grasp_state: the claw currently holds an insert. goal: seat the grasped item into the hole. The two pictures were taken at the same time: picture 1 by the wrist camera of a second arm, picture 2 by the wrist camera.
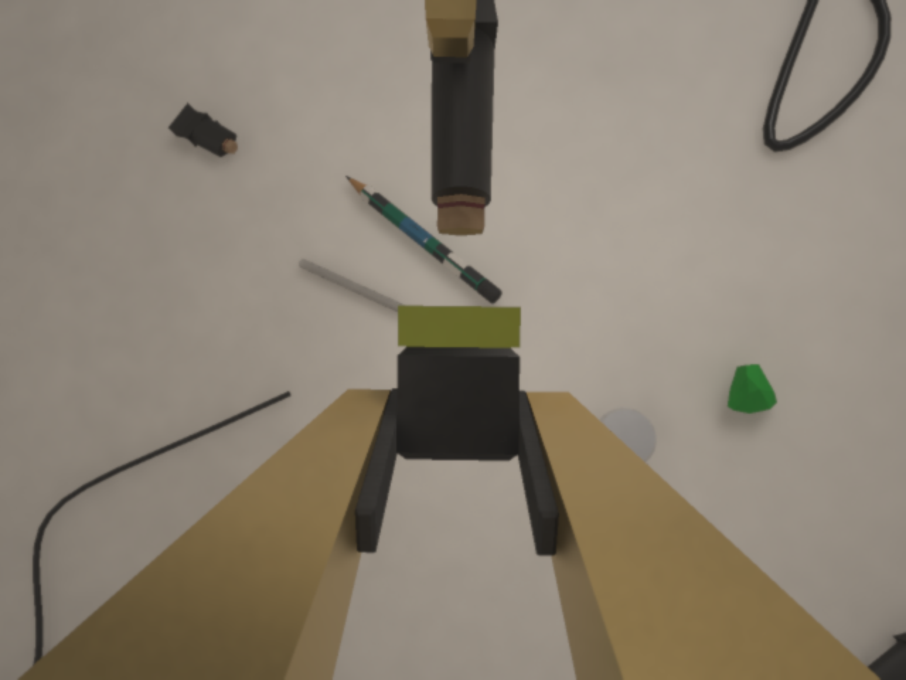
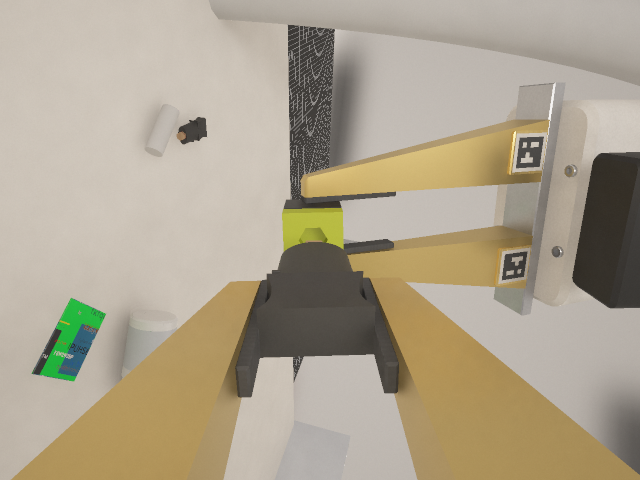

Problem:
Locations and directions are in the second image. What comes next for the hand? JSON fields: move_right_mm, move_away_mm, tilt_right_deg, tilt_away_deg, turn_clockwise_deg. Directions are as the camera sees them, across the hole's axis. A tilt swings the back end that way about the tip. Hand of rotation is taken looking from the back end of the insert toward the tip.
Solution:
{"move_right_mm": -0.2, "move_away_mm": 0.1, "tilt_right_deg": 0, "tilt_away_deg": 0, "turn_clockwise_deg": 0}
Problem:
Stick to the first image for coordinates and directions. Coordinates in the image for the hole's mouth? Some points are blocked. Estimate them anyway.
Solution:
(459, 308)
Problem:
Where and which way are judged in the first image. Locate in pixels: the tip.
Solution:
(460, 231)
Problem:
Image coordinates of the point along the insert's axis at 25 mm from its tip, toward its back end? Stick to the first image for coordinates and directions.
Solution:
(462, 83)
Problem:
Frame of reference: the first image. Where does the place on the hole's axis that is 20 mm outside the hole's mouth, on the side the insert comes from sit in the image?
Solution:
(460, 190)
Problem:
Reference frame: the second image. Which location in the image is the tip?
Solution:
(314, 252)
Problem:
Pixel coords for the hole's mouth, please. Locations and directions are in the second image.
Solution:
(313, 240)
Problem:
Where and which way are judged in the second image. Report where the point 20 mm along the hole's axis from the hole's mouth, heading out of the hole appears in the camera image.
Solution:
(313, 260)
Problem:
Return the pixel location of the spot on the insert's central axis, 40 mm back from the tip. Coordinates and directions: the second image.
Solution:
(316, 314)
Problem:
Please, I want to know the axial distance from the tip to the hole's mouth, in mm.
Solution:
13.0 mm
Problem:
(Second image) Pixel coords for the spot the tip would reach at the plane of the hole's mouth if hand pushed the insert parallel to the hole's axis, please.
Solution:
(313, 239)
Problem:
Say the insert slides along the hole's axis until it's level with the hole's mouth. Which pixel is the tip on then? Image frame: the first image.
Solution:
(459, 308)
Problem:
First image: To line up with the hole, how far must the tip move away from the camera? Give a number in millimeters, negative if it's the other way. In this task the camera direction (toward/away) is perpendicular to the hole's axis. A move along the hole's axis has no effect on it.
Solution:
+0.2
